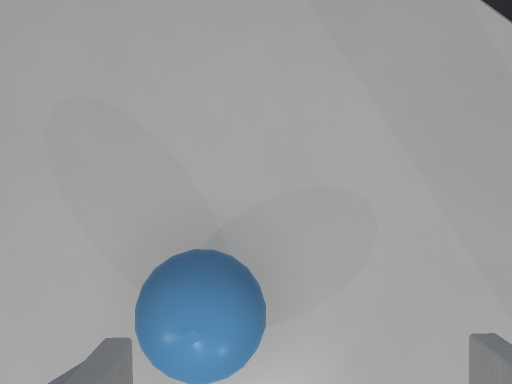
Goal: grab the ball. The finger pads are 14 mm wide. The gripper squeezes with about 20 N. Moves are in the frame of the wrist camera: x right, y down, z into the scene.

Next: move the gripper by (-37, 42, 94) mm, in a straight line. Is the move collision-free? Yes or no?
Yes
